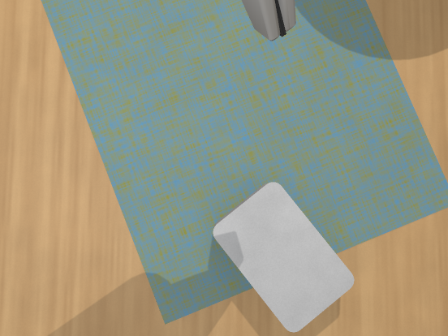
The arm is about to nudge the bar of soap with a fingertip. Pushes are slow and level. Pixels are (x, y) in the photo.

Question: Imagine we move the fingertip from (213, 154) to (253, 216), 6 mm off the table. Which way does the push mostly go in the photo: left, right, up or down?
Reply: down

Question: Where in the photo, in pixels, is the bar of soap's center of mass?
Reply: (280, 253)

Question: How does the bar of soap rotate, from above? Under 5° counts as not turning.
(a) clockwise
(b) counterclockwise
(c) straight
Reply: c
